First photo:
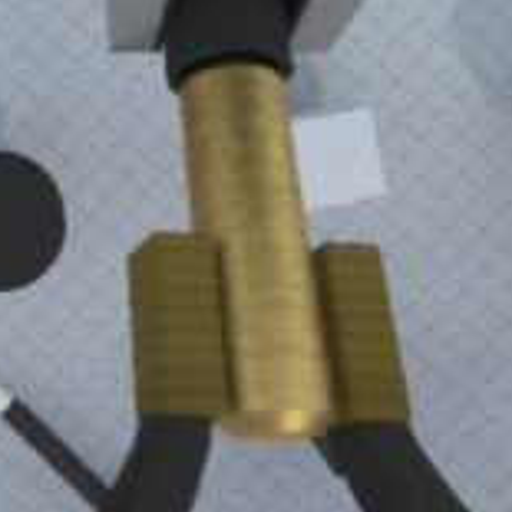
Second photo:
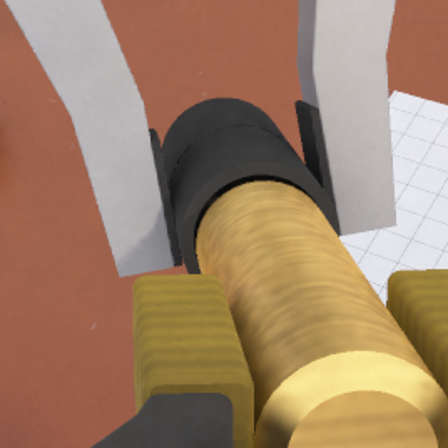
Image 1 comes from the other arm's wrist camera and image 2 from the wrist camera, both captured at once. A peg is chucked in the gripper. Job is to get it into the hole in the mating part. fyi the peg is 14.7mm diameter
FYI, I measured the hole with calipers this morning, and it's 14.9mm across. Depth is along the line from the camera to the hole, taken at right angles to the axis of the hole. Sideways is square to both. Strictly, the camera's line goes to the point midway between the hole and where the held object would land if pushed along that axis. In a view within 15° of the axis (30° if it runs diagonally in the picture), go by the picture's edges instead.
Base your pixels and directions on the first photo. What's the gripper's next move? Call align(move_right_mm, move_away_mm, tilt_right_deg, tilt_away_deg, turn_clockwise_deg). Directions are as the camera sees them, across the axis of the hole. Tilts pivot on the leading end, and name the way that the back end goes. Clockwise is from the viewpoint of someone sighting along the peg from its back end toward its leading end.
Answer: align(0.0, 0.0, 0, 0, 0)
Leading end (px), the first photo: (229, 77)
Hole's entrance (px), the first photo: (229, 76)
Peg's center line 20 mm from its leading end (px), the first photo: (245, 209)
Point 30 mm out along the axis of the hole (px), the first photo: (254, 281)
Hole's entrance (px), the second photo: (259, 238)
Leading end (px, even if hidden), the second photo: (259, 238)
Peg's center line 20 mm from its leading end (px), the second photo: (291, 306)
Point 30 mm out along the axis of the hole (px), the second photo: (311, 350)
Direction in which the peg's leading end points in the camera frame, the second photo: [0.01, -0.24, 0.97]
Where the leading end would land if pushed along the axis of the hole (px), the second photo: (259, 238)
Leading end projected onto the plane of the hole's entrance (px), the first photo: (229, 76)
